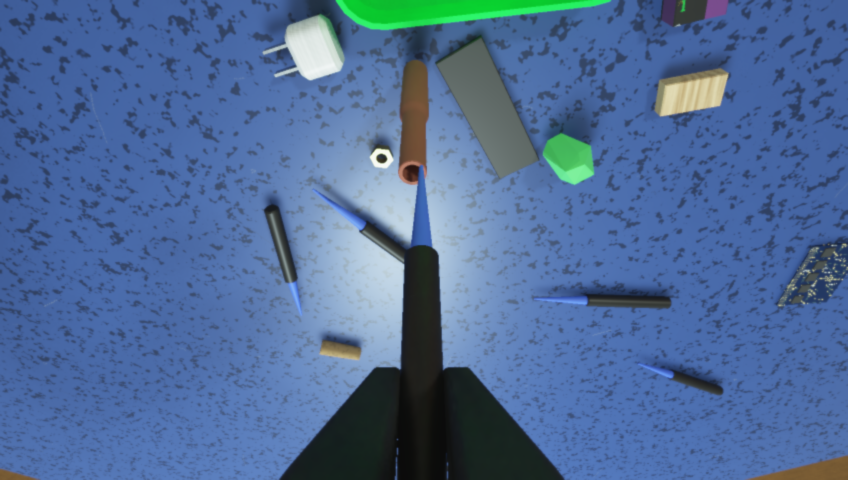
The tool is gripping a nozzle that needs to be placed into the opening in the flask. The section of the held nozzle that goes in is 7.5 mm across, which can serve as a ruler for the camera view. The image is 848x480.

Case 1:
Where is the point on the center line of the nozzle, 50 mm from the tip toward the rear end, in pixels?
[421, 265]

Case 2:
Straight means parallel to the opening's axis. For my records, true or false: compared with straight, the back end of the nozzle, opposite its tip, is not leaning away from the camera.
False

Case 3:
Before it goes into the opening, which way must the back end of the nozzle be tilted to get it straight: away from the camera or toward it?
The back end must be tilted 6° toward the camera.

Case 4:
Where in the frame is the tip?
[421, 166]

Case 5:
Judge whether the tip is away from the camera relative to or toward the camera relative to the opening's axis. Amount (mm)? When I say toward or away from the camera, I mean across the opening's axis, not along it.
toward, 3 mm

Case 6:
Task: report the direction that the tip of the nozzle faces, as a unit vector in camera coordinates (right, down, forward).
[0.00, -0.72, 0.69]

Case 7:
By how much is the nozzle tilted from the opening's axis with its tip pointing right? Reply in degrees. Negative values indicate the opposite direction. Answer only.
0

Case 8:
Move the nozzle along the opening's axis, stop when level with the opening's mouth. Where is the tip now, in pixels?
[421, 166]

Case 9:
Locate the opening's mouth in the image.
[412, 173]

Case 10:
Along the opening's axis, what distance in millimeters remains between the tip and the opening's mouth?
0 mm

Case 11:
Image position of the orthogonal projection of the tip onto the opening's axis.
[412, 173]

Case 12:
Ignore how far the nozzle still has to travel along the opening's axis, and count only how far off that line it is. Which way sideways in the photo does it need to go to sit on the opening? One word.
left

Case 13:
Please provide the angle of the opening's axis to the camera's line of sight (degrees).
32 deg

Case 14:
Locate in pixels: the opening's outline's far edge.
[412, 182]
